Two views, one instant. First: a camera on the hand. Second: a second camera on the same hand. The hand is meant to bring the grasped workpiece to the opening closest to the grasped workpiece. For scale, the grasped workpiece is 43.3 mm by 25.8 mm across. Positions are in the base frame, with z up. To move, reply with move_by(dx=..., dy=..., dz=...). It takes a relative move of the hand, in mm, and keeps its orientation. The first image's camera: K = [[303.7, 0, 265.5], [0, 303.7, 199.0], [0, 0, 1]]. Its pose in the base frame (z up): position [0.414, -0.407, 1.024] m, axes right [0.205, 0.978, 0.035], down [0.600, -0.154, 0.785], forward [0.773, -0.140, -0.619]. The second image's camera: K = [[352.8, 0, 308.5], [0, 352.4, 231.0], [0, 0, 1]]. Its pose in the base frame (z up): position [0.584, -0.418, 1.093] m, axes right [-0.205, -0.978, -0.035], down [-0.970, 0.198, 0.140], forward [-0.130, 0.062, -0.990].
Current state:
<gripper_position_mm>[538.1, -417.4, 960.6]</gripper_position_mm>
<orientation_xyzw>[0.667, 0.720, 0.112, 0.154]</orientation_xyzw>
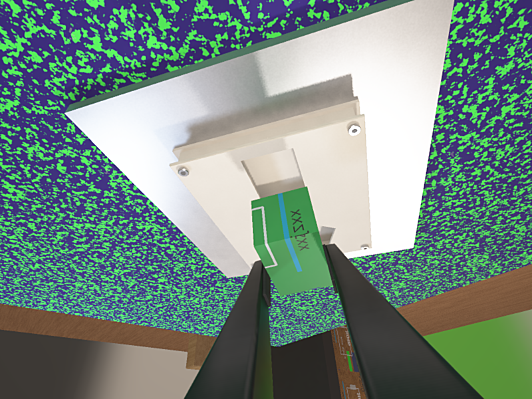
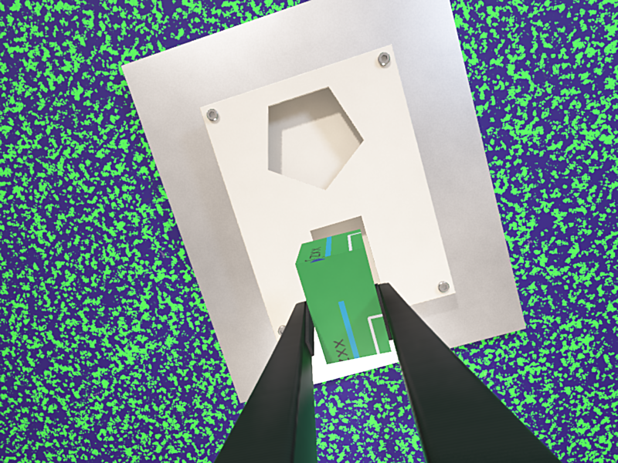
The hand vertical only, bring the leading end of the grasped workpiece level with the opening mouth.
move_by(dx=0.0, dy=0.0, dz=-28.0)
